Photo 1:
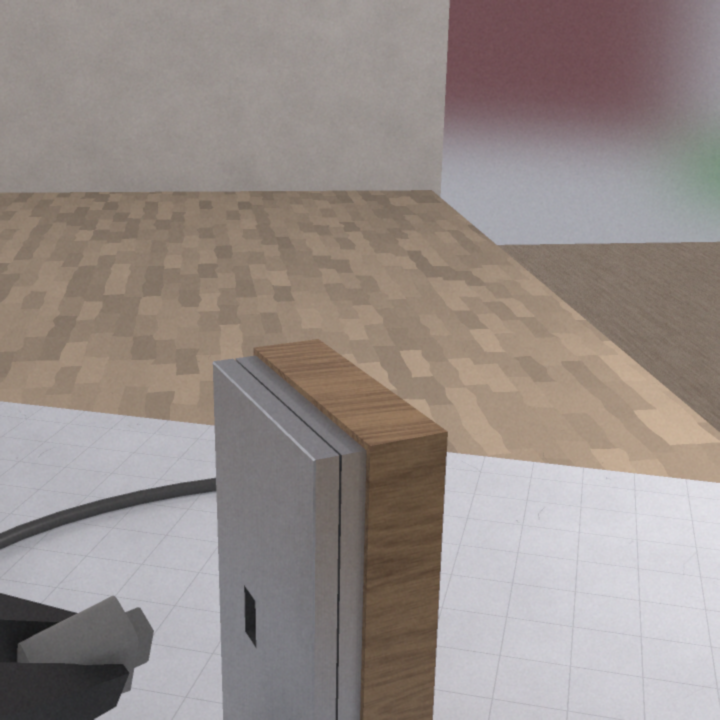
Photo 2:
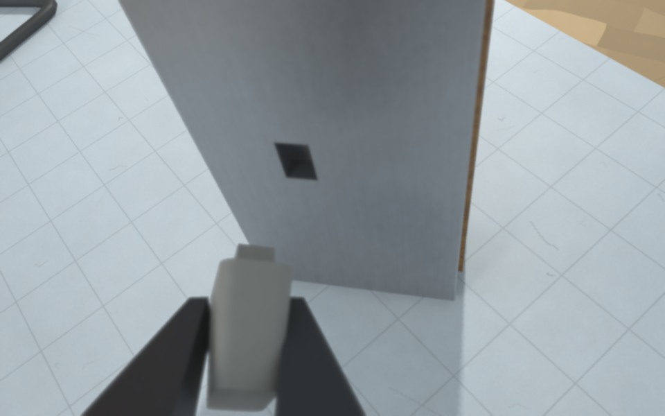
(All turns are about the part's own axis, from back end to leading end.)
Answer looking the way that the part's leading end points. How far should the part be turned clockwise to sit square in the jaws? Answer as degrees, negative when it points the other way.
-16
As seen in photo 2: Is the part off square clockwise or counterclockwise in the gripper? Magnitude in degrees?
Clockwise, 16°
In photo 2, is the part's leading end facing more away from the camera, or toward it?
Away
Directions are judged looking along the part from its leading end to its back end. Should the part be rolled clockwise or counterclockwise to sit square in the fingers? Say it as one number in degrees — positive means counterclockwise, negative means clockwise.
-16
